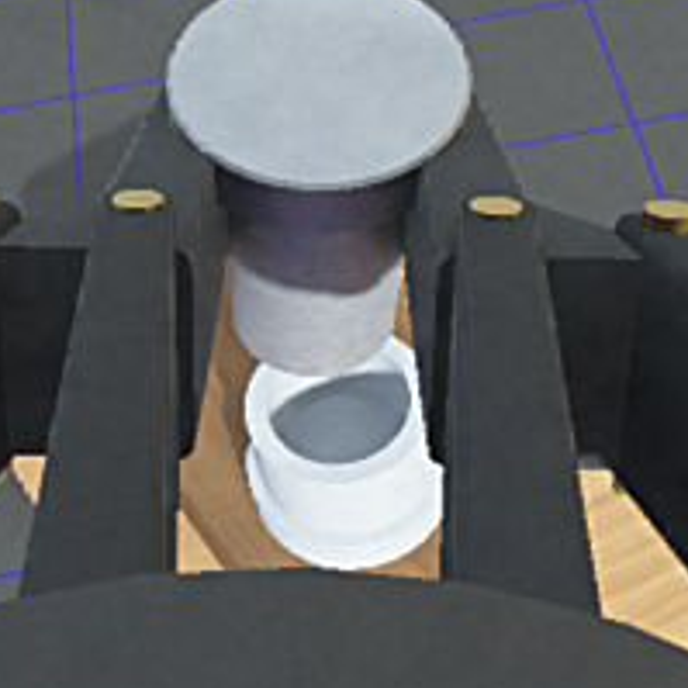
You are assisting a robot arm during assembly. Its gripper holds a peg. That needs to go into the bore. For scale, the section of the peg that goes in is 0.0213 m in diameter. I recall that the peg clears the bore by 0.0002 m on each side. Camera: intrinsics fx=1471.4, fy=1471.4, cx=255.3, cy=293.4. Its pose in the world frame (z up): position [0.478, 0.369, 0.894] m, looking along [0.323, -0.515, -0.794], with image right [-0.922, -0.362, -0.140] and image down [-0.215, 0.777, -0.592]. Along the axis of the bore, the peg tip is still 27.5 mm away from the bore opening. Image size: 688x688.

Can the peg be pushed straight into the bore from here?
No. Tilt the peg's top 7° to the left, pivoting on its leading end. Move the peg 1.3 mm to the right and 4.2 mm away from the viewer. Then guide it straight in.
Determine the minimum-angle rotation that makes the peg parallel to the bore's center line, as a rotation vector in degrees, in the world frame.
[-3, 6, 0]
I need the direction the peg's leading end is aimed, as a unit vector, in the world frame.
[0.11, 0.05, -0.99]
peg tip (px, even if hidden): (313, 317)
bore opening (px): (338, 401)
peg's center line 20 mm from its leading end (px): (315, 219)
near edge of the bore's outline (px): (349, 463)
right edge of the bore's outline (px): (410, 388)
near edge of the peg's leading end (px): (323, 373)
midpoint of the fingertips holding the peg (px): (316, 163)
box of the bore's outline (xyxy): [266, 341, 411, 465]
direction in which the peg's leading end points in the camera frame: [0.02, 0.60, 0.80]
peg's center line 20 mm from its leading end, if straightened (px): (295, 221)
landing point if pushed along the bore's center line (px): (334, 426)
